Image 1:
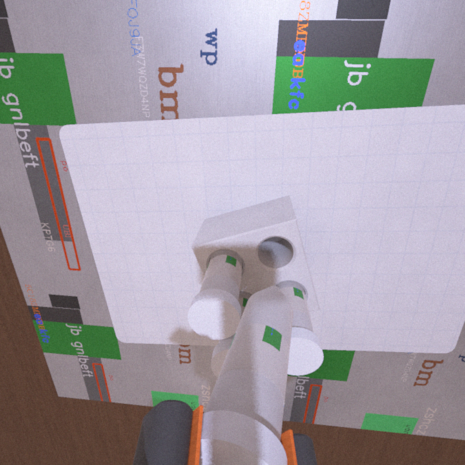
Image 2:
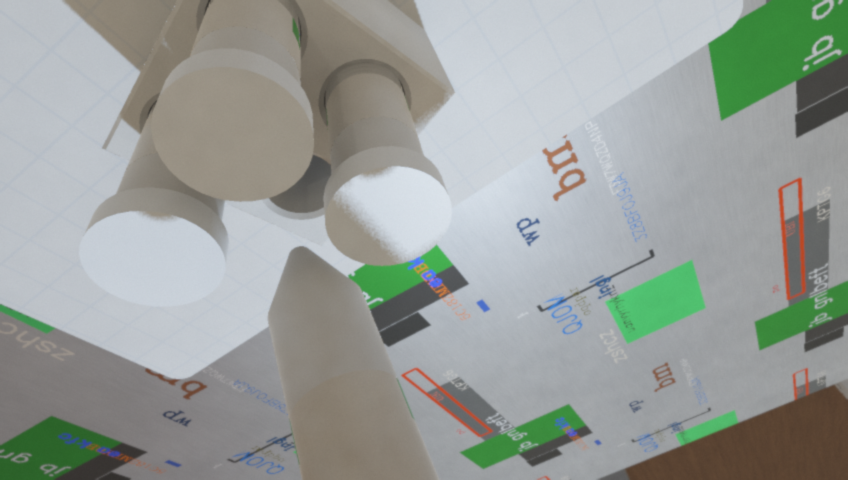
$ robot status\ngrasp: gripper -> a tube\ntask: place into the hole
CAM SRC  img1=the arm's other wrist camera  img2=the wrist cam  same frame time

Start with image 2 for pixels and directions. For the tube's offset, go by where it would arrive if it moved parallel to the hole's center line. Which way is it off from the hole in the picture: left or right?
Left

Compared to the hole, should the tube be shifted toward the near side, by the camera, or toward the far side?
Toward the far side, 4.8 mm.

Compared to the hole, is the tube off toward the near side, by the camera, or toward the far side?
Toward the near side, 4.8 mm.

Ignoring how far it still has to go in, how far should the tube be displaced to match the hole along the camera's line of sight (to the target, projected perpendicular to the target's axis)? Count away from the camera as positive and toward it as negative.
+4.8 mm

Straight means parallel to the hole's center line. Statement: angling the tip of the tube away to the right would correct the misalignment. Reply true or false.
true

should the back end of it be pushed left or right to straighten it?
left

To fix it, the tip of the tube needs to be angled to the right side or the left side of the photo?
It needs to be angled to the right side.
